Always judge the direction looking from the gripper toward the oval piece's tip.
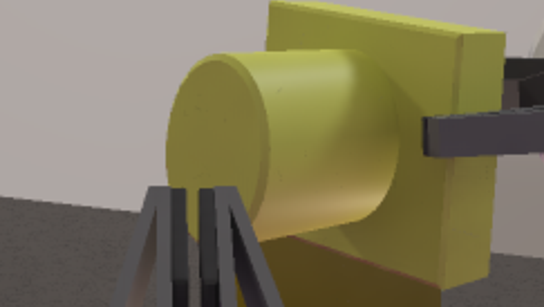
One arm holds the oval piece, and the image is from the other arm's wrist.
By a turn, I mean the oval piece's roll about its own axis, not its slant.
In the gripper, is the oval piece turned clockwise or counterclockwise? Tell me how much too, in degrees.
8 degrees counterclockwise
